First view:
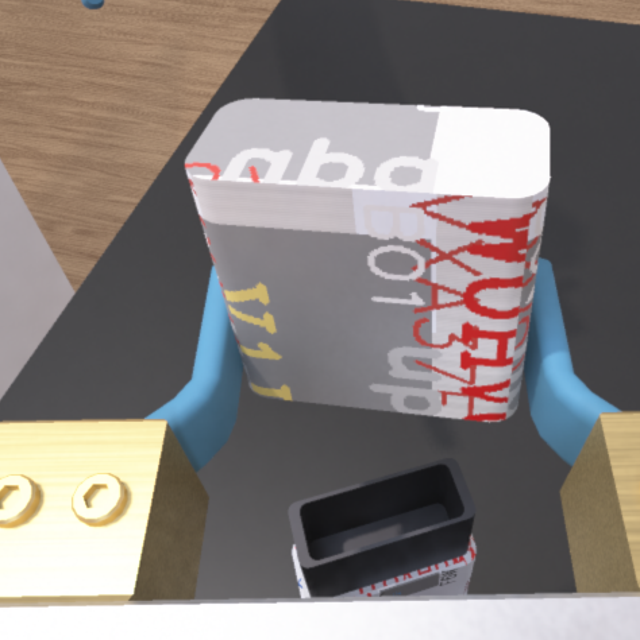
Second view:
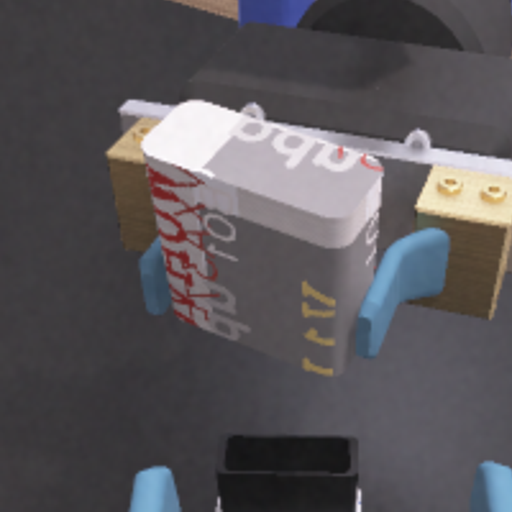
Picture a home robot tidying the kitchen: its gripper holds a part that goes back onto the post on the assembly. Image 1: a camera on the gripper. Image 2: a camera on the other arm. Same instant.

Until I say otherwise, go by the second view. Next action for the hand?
Swing the part's top 5.9° to the far side, pivoting on its lower end. Roll it 25.9° counterclockwise, as seen from its top. Move the part 2.5 mm right and 2.6 mm to the far side. Then push it straight on.
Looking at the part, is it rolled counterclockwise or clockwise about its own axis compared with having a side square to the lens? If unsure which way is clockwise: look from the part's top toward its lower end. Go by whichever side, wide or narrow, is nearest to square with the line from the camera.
Clockwise
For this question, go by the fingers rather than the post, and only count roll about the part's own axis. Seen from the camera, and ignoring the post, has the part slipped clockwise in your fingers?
Yes
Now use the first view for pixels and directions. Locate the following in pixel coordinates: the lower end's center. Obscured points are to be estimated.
(385, 363)
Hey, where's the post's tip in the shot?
(381, 509)
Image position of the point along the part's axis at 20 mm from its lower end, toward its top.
(377, 252)
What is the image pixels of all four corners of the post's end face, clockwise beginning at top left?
(286, 504), (455, 455), (478, 515), (300, 570)
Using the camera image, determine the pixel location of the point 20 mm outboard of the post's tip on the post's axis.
(379, 457)
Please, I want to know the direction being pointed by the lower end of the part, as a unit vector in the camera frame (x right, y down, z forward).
[0.04, 0.73, 0.69]
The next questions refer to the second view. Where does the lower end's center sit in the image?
(270, 320)
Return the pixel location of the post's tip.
(287, 454)
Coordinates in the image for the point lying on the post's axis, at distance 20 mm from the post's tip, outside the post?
(286, 390)
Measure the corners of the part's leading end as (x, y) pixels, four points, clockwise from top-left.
(209, 263), (375, 325), (338, 383), (166, 314)
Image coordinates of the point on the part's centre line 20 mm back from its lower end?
(265, 233)
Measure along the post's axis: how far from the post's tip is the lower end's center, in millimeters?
40.7 mm
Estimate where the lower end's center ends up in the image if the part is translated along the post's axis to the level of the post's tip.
(277, 463)
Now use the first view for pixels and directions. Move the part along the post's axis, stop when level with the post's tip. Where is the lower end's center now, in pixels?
(389, 491)
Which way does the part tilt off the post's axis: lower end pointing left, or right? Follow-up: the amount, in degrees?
1.4° right
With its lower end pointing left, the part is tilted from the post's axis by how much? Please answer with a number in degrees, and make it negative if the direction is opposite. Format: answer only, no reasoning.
-1.4
